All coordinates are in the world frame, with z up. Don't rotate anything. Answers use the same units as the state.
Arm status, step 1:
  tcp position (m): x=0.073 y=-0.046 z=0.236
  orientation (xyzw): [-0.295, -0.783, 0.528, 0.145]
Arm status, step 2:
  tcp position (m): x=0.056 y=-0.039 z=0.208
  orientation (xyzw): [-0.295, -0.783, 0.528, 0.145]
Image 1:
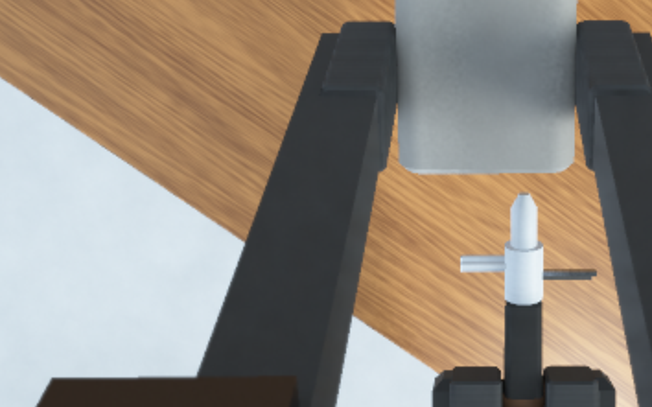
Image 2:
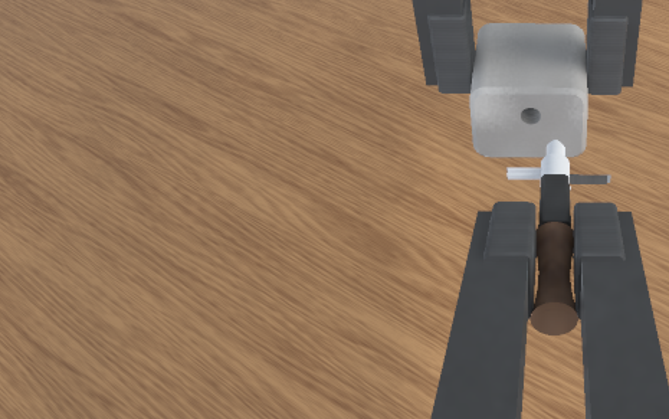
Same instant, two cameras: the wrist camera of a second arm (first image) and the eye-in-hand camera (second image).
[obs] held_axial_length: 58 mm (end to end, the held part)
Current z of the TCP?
0.208 m
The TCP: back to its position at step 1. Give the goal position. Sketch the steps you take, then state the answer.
Now at x=0.056 y=-0.039 z=0.208
Move by x=0.017 y=-0.007 z=0.028
x: 0.056 + 0.017 = 0.073
y: -0.039 - 0.007 = -0.046
z: 0.208 + 0.028 = 0.236
Answer: x=0.073 y=-0.046 z=0.236
